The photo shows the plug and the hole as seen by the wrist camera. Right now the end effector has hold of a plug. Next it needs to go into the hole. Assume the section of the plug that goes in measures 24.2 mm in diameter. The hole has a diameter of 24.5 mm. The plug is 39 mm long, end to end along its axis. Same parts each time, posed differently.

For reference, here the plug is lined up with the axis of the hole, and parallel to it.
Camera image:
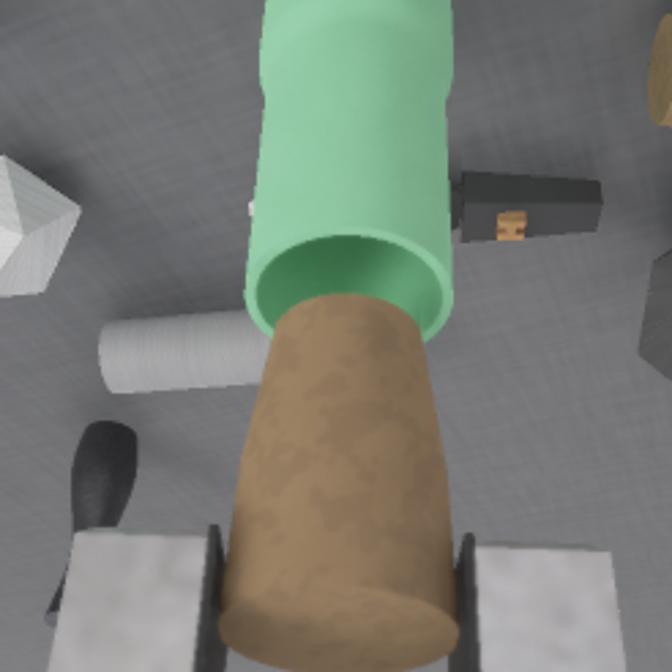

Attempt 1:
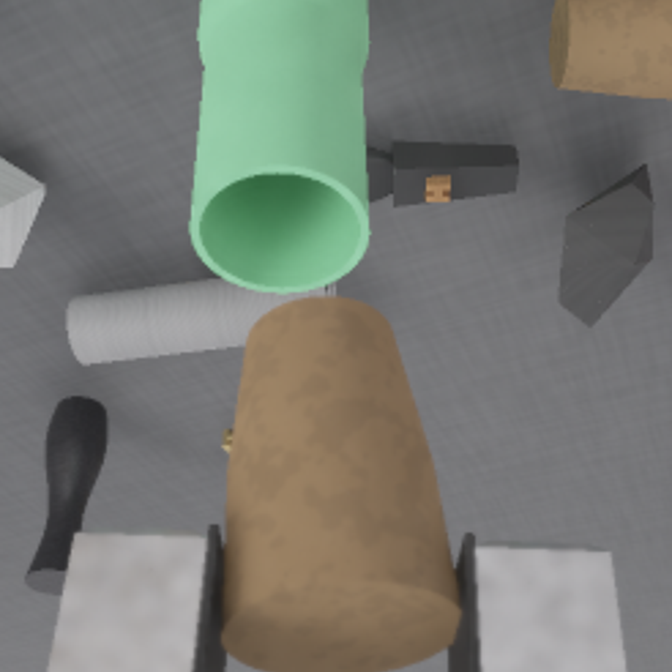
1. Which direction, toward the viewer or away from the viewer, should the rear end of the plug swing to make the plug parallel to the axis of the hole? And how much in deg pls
away, 1°
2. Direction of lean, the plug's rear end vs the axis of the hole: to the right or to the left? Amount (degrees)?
right, 3°

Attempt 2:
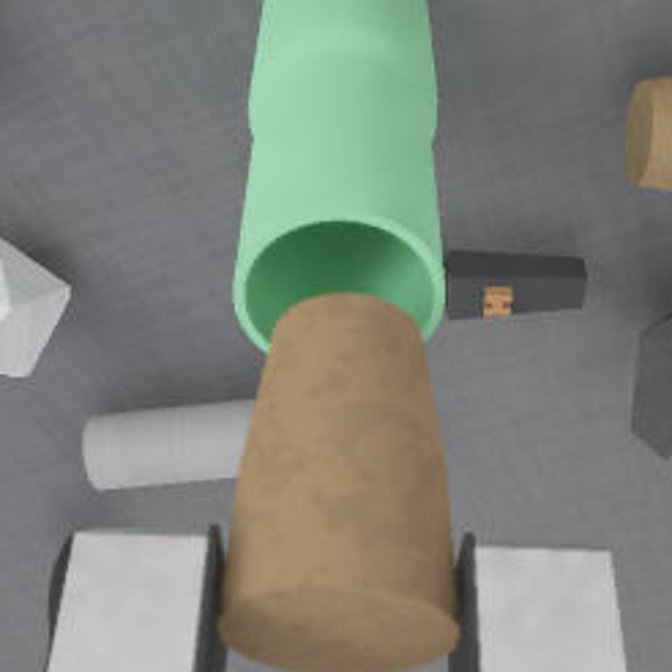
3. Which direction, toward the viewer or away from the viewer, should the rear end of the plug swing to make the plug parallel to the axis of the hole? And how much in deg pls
toward, 11°
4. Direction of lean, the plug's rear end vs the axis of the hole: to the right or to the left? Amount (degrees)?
left, 1°

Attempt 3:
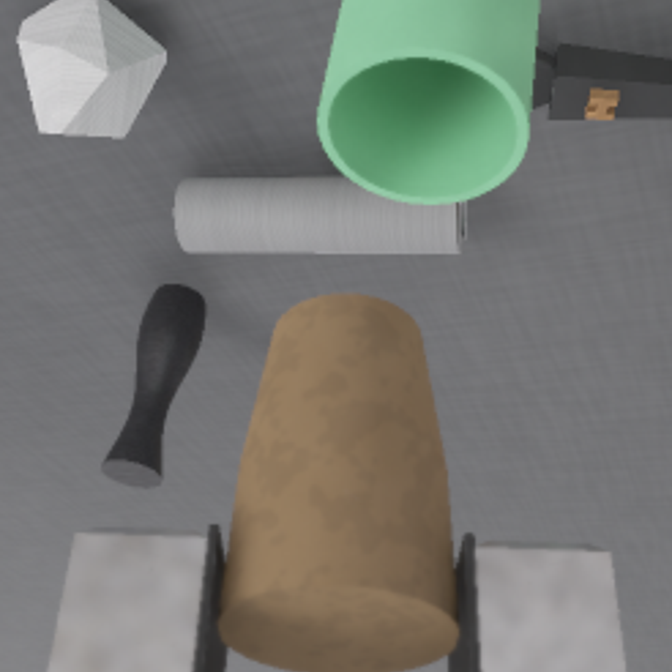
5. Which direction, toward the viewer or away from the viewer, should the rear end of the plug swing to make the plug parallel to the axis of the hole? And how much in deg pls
away, 5°
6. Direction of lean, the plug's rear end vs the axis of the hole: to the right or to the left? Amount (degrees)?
right, 7°

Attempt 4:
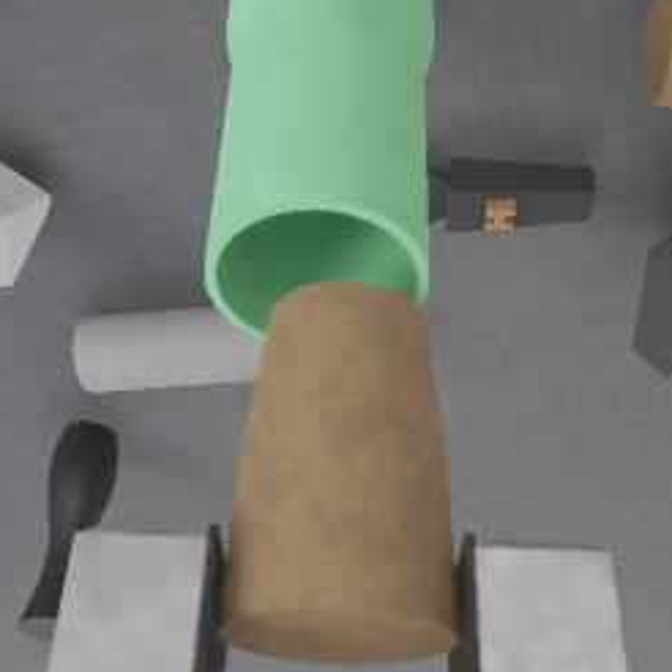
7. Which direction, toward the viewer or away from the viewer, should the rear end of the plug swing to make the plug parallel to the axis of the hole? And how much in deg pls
toward, 8°
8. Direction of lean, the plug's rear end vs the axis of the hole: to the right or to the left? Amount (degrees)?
0°

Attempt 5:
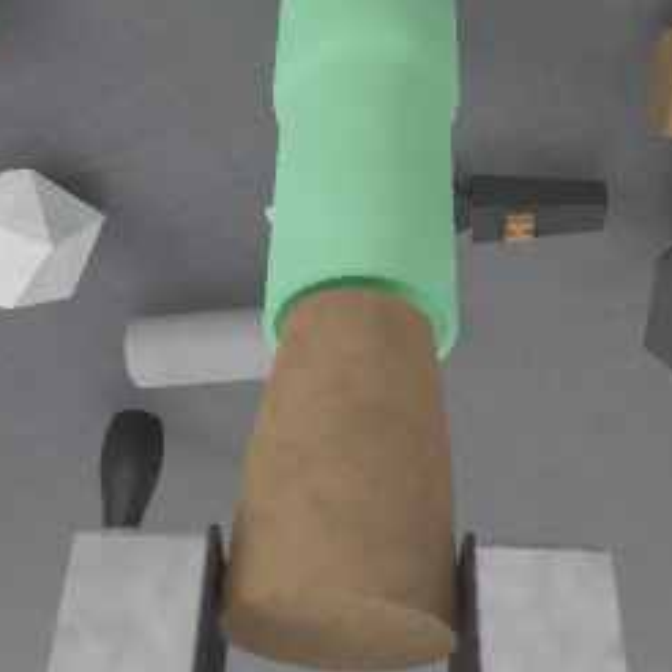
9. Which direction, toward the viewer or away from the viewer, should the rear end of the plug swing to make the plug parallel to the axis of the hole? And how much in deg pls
toward, 1°
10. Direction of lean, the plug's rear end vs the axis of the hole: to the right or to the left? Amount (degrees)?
left, 2°

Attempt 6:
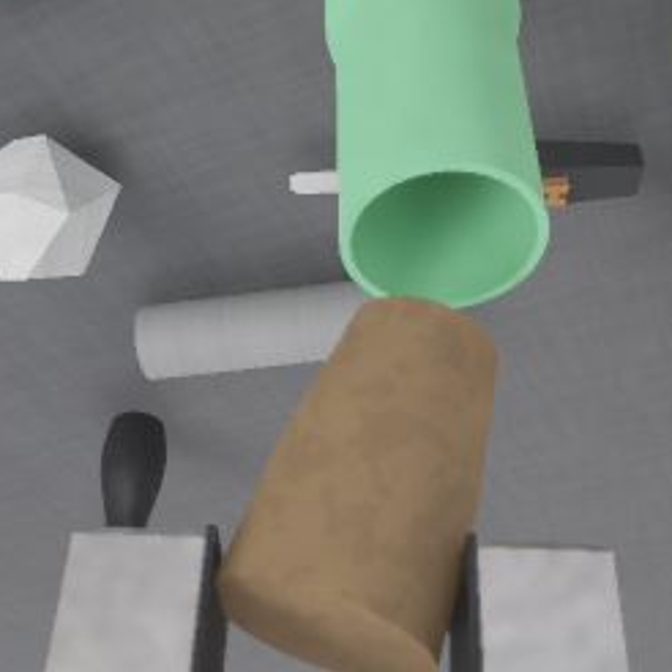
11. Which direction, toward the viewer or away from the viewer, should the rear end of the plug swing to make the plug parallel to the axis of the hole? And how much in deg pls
toward, 1°
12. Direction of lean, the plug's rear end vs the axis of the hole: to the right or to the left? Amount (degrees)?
left, 20°

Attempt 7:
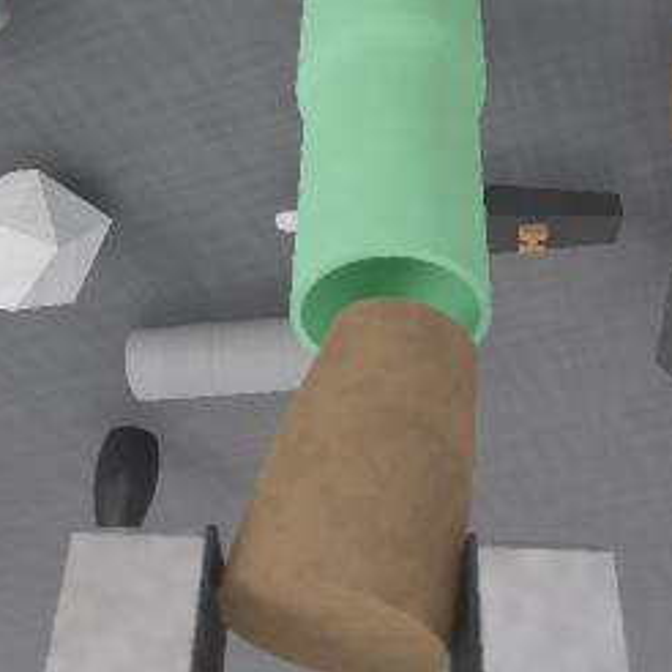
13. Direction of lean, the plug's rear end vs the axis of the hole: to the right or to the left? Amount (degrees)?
left, 12°
